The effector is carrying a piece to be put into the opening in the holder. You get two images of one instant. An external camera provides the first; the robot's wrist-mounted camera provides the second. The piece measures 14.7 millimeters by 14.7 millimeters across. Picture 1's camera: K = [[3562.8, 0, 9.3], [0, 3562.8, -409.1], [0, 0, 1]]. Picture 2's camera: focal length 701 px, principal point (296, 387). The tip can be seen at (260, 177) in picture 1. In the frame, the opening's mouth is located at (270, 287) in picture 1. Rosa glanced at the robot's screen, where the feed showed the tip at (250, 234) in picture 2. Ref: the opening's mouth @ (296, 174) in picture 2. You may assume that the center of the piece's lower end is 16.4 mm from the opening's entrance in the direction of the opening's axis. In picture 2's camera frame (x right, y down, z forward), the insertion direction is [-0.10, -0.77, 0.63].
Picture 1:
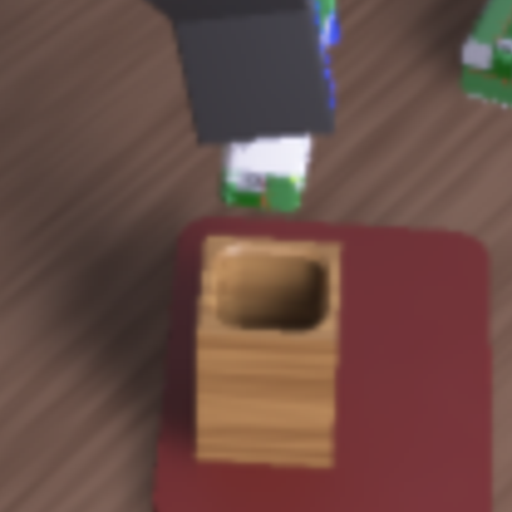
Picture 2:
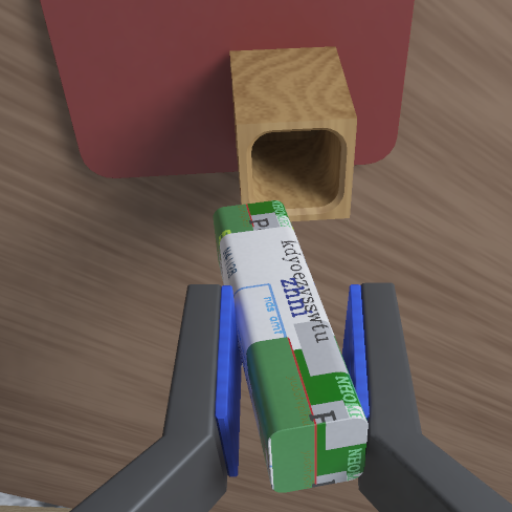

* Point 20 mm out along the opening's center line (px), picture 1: (272, 206)
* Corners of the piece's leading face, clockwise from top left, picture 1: (222, 142), (301, 151), (298, 213), (218, 203)
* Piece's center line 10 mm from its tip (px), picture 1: (266, 141)
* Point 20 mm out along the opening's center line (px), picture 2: (307, 231)
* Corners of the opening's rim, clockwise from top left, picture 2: (250, 136), (343, 131), (338, 208), (254, 213)
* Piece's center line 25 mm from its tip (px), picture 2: (273, 310)
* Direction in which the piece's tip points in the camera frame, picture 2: [-0.21, -0.69, 0.69]
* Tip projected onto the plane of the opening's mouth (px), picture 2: (246, 188)
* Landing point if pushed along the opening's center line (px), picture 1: (258, 243)
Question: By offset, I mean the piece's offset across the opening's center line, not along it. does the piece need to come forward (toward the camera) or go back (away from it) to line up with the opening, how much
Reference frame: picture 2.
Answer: forward, 1.6 mm
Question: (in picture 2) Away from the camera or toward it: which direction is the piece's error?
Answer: Away from the camera.
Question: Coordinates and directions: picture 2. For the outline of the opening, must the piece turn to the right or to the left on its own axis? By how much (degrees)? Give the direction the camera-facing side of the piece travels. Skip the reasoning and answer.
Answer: 0 deg
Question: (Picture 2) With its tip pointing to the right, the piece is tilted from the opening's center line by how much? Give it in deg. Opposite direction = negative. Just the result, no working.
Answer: -7
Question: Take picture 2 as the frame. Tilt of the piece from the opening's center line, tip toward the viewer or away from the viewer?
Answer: Away
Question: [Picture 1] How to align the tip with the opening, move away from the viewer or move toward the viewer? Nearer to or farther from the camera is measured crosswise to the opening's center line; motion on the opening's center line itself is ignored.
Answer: Toward
